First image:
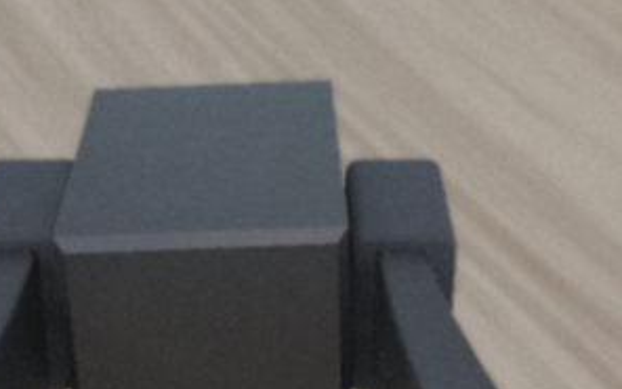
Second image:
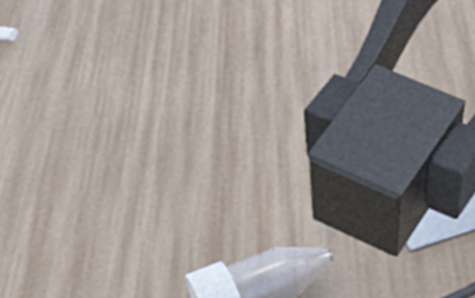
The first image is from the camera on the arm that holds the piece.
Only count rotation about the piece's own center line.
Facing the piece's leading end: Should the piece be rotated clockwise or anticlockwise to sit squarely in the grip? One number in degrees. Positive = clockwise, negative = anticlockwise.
-2
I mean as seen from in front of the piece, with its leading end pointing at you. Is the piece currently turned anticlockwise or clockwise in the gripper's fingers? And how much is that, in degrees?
Clockwise, 2°
